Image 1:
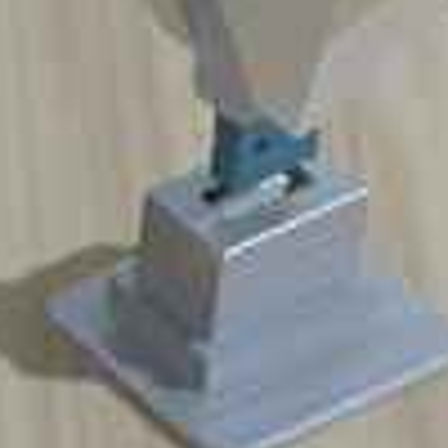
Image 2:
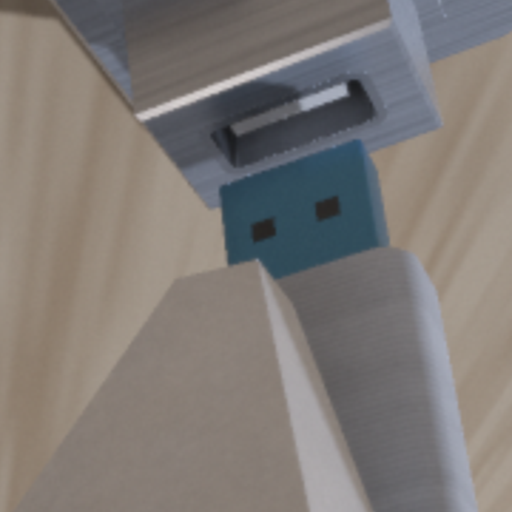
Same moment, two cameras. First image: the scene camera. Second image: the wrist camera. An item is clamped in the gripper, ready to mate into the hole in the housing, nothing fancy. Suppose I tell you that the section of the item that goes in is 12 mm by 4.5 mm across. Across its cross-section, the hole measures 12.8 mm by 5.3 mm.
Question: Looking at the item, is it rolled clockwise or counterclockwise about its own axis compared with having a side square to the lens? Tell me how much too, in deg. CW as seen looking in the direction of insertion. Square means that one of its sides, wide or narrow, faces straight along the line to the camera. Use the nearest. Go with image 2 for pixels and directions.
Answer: Counterclockwise, 16.5°
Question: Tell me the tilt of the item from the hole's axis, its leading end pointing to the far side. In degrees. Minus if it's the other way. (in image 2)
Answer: 0.6
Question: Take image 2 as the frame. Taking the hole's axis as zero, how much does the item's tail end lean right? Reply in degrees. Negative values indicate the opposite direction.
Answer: -1.5
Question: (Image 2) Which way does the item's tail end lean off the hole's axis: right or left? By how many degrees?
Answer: Left, 1.5°
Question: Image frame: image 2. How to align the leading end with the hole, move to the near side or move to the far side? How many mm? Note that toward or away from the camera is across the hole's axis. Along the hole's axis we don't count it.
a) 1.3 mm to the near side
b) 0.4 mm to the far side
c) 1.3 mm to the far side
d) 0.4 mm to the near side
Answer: a
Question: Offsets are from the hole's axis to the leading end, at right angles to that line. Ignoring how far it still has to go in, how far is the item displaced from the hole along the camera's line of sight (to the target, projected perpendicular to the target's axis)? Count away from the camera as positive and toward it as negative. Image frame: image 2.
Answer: +1.3 mm
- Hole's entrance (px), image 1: (257, 188)
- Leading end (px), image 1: (262, 167)
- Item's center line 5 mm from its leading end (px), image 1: (266, 131)
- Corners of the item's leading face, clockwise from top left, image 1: (207, 176), (291, 137), (317, 157), (234, 197)
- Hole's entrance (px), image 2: (294, 124)
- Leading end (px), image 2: (297, 176)
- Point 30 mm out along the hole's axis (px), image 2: (352, 456)
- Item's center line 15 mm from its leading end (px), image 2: (320, 336)
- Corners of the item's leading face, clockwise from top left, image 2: (216, 184), (359, 135), (378, 169), (239, 215)
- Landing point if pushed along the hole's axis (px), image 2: (290, 136)
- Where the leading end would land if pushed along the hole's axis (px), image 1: (258, 196)
